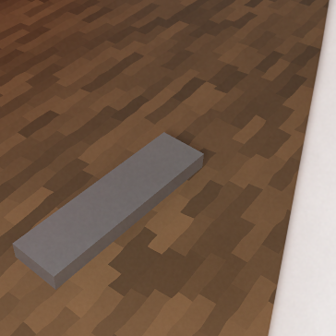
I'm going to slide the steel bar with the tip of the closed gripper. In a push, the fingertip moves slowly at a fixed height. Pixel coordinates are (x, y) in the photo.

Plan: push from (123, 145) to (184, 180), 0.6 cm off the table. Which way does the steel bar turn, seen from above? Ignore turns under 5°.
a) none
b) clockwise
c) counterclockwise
b
